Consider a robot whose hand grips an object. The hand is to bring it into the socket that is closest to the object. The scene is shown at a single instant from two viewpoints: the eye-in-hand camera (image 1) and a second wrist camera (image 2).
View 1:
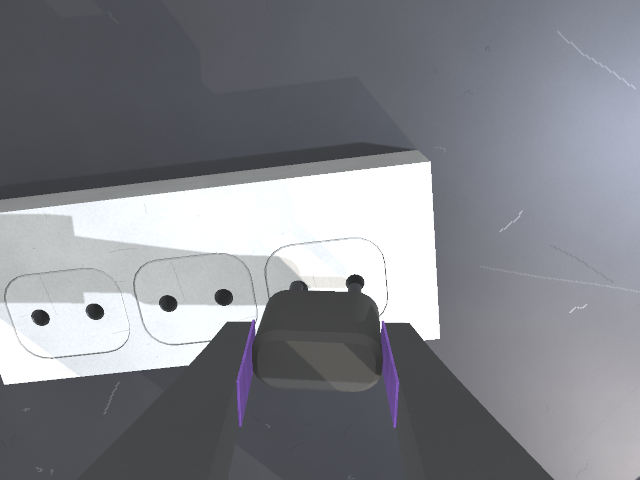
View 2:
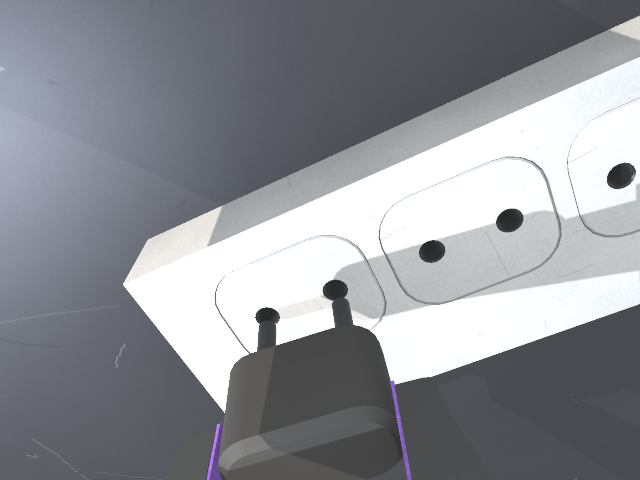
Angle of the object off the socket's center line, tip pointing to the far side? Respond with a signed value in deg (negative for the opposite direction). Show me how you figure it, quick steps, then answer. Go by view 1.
If it were straight, the object would be seen about 24° from end-on
It's seen about 26° from end-on
Its rear end leans 26 - 24 = 2° to the far side, so its tip points to the near side
Answer: -2
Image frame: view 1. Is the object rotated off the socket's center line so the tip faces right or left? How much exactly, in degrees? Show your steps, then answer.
Tip at (325, 287)
30 mm back along its center line: (319, 334)
If it were straight, that would be at (326, 331)
The difference has a component of 7.0 px left
At about 3.66 px/mm, that's 7.0 / 3.66 = 1.9 mm
Its rear end leans asin(1.9 / 30) = 4° that way, so its tip points right
Answer: right, 4°
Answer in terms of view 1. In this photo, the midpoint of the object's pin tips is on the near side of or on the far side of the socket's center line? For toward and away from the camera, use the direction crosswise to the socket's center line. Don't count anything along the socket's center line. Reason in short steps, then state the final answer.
View 1: tip at (325, 287), socket at (326, 286)
View 2: tip at (303, 315), socket at (300, 303)
Let g be the gap along the axis, d the offset away from view 1's camera, and s the offset to the right in view 1
s ≈ -0.4 mm
In view 1 it looks 0.3 mm out along the axis: 0.4 g + 0.92 d = 0.3
In view 2 it looks 2.8 mm out along the axis: 0.59 g - 0.75 d + 0.31 s = 2.8
Solving: g = 3.5 mm, d = -1.2 mm
Answer: near side
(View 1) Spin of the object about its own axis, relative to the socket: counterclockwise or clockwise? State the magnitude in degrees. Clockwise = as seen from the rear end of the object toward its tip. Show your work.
Across its tip, its midline runs from (290, 285) to (361, 288)
Matched to the socket, that would run from (290, 290) to (361, 284)
So it's rolled about 7° clockwise
Answer: clockwise, 7°
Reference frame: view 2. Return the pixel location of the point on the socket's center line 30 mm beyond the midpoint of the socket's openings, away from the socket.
(298, 391)
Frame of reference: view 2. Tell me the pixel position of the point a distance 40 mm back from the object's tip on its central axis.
(311, 442)
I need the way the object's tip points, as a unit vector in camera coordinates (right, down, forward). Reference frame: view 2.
[-0.06, -0.44, 0.89]
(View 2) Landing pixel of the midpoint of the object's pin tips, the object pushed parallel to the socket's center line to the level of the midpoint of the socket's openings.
(303, 307)
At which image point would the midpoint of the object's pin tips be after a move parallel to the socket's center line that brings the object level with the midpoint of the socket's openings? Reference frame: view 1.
(325, 282)
